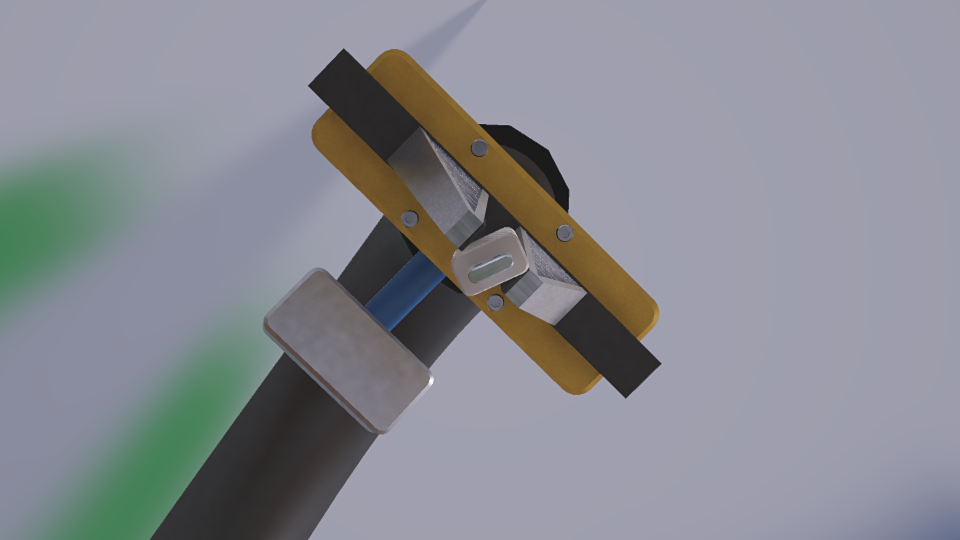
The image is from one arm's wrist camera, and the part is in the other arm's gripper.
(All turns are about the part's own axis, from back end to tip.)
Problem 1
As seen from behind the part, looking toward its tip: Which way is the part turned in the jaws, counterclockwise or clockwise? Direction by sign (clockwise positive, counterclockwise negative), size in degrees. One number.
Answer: -21
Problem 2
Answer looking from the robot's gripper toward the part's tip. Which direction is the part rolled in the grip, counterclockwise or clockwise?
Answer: Counterclockwise
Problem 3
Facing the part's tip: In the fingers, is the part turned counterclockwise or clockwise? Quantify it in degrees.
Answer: 21° clockwise
